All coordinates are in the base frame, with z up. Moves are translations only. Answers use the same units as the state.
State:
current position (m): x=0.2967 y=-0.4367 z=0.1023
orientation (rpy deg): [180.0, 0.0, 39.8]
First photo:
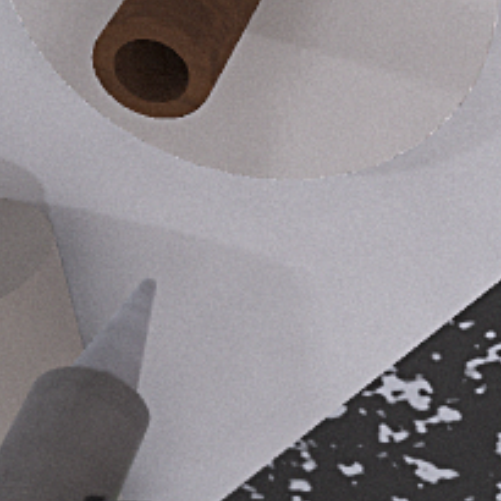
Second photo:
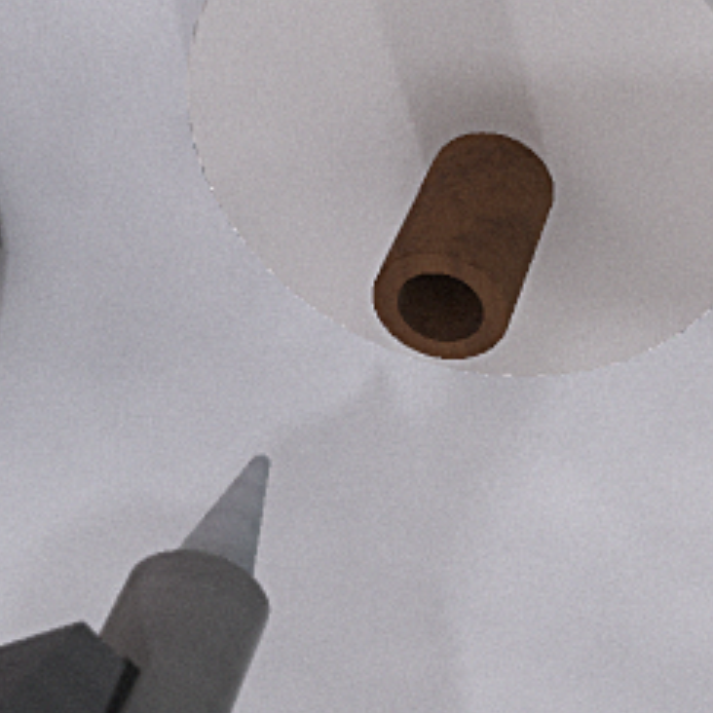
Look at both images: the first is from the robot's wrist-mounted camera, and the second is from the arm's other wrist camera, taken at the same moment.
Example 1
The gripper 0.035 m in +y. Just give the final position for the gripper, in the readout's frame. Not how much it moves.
x=0.2967 y=-0.4017 z=0.1023
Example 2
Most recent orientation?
[180.0, 0.0, 39.8]
